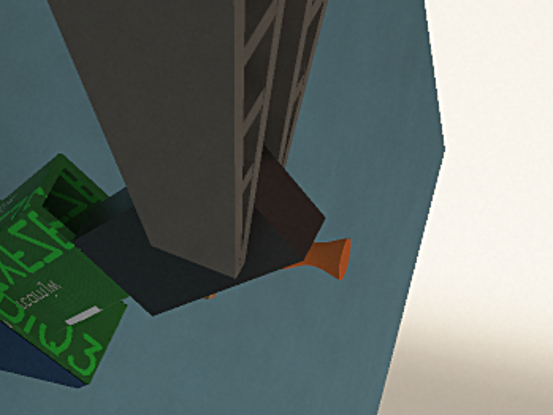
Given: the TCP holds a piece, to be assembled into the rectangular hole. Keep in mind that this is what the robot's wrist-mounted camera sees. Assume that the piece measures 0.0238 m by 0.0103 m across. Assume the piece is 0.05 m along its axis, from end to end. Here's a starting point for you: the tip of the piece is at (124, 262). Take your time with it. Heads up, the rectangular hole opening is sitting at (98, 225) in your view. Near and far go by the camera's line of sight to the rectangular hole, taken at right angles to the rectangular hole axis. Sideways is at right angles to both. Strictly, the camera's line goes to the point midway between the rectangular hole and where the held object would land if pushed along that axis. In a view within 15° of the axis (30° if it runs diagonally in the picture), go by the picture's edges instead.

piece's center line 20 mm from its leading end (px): (174, 238)
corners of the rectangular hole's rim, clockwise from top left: (63, 166), (149, 243), (130, 282), (41, 205)
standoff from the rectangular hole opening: 2 mm
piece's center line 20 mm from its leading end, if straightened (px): (178, 233)
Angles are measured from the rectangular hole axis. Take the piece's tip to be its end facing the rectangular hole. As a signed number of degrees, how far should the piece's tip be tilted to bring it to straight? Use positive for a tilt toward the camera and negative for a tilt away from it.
+4°
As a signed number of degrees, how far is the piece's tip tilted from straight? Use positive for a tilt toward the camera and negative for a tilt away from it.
-4°
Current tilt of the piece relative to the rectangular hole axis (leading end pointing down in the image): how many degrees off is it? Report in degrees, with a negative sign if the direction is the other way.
-1
